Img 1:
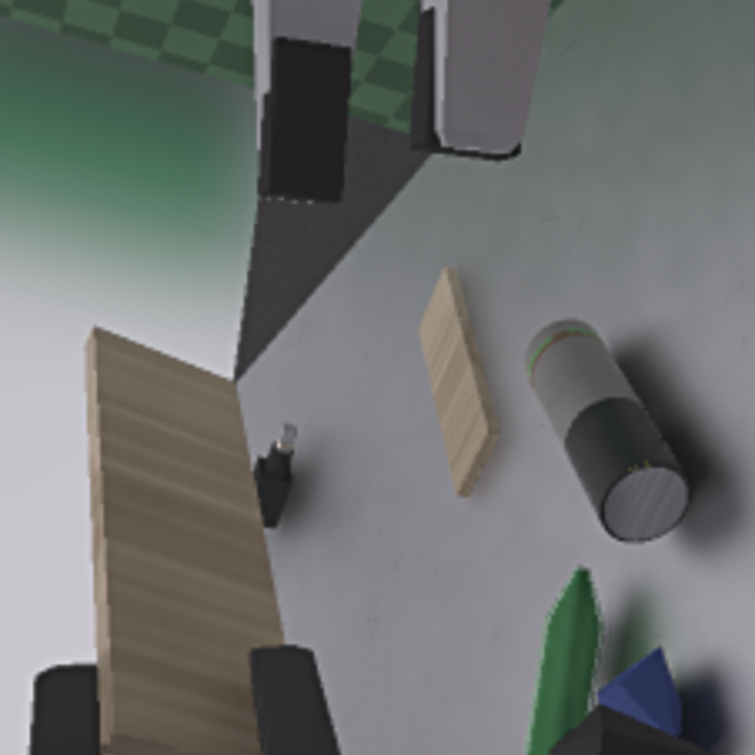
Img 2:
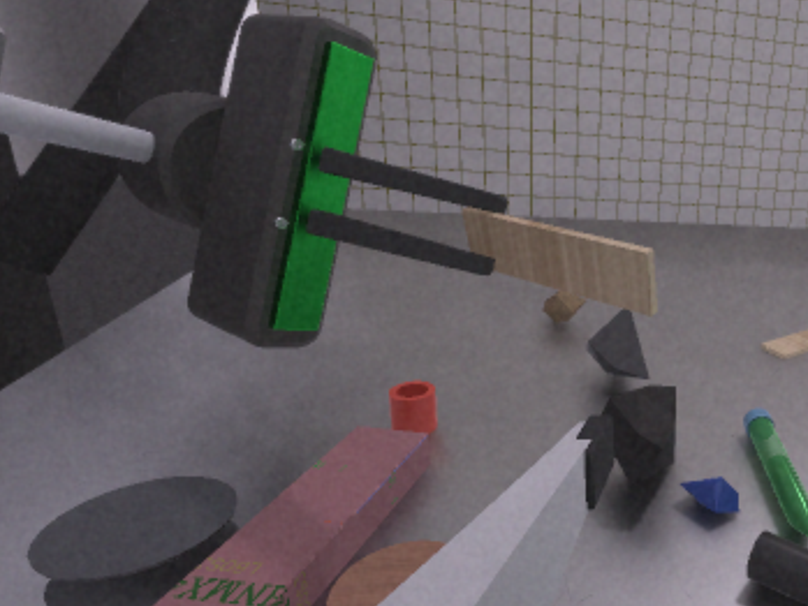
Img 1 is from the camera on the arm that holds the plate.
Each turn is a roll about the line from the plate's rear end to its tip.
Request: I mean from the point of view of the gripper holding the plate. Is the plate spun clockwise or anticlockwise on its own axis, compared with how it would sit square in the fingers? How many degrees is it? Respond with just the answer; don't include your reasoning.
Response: 28 degrees clockwise

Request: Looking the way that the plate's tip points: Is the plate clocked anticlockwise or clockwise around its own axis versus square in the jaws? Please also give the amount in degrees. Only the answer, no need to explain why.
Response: 28 degrees clockwise
